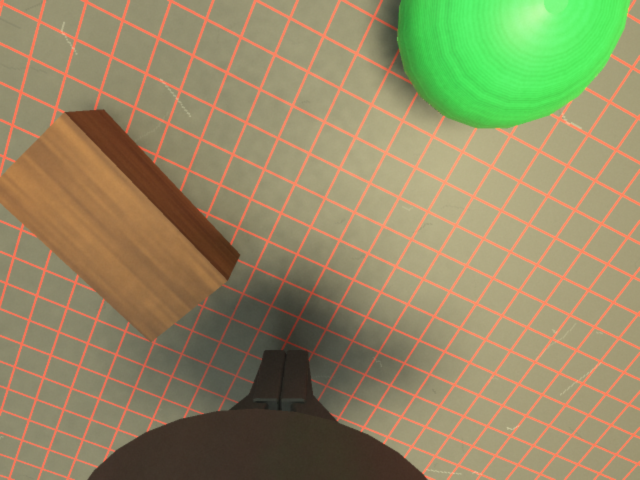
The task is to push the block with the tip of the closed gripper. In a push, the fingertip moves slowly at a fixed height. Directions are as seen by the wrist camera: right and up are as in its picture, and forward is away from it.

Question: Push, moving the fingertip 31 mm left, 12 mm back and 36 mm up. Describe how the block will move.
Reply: It slides along with almost no turn.
